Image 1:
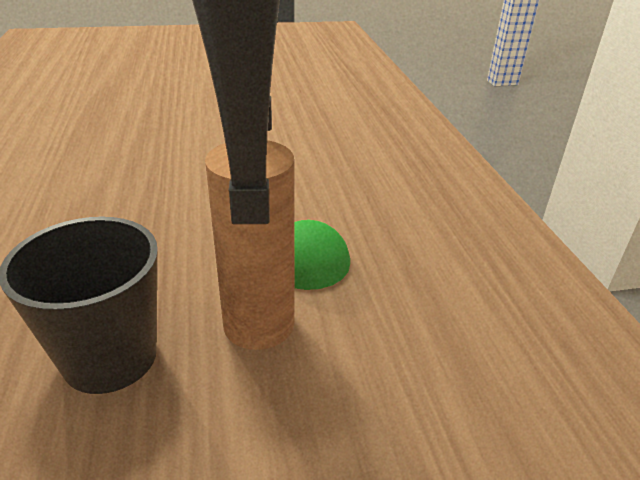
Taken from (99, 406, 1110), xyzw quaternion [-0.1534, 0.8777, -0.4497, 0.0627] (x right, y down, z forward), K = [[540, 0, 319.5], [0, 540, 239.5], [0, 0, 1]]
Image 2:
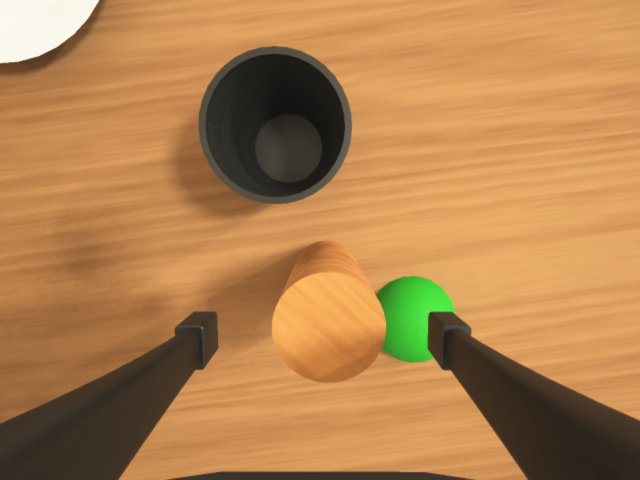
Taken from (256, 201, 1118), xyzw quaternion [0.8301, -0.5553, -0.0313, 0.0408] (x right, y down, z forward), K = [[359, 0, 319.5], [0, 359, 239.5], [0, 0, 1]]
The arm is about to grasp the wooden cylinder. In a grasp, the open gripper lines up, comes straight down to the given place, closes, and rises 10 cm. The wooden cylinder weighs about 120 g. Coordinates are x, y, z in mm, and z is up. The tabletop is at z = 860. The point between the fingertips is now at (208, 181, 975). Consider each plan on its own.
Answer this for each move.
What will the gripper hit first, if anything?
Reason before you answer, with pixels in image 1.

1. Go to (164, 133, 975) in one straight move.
Path of the gripper's tip: (254, 166) to (361, 142)
Height above the table: 115 mm to 115 mm
Nothing is in the way.
Answer: Nothing

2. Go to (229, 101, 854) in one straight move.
Path of the gripper's tip: (254, 166) to (280, 255)
Height above the table: 115 mm to -6 mm
After 42 mm, a finger hits the wooden cylinder at (249, 242).
Answer: The wooden cylinder

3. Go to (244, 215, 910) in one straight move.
Path of the gripper's tip: (254, 166) to (175, 287)
Height above the table: 115 mm to 50 mm
Nothing is in the way.
Answer: Nothing

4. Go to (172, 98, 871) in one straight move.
Path of the gripper's tip: (254, 166) to (353, 251)
Height above the table: 115 mm to 11 mm
Nothing is in the way.
Answer: Nothing
